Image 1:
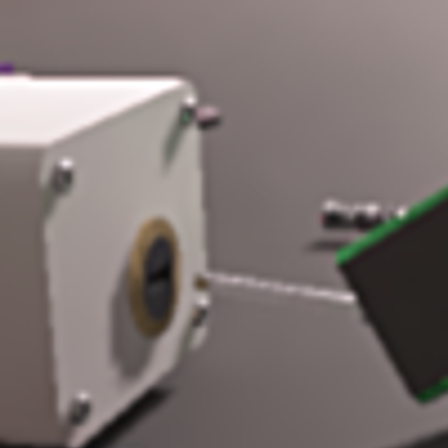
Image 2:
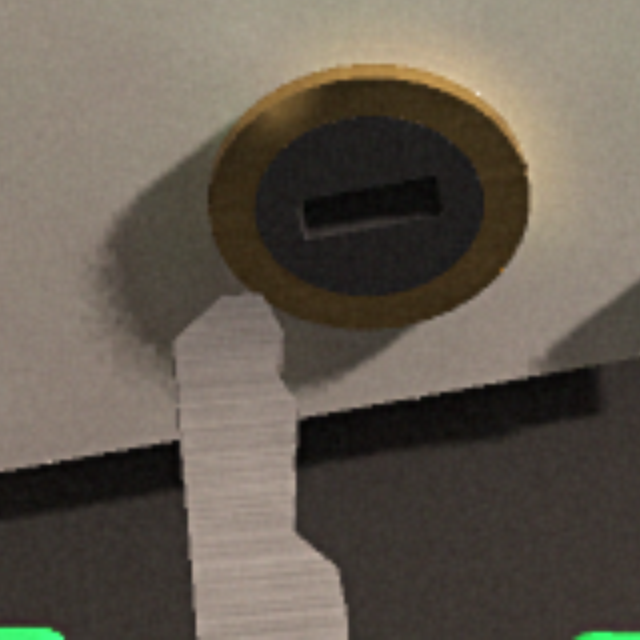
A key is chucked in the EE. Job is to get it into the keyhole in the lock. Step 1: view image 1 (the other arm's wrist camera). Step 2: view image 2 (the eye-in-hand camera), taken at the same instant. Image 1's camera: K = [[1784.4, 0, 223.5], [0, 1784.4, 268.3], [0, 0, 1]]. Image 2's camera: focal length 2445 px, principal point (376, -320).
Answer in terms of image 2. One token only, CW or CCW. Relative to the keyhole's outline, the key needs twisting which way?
CCW
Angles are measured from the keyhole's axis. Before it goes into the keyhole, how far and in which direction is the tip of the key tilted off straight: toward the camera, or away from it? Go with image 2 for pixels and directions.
6.7° toward the camera
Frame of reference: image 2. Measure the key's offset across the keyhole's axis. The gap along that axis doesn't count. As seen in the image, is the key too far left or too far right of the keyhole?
Too far left
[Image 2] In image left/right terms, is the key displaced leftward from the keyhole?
Yes
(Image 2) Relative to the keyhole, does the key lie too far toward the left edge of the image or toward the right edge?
It lies too far toward the left edge.
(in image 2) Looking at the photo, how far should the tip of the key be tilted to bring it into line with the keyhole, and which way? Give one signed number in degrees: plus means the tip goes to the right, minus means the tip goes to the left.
5.7°
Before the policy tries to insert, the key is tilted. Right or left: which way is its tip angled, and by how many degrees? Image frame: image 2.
Left, 5.7 degrees
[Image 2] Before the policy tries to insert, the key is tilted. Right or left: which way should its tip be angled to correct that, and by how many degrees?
Right, 5.7 degrees
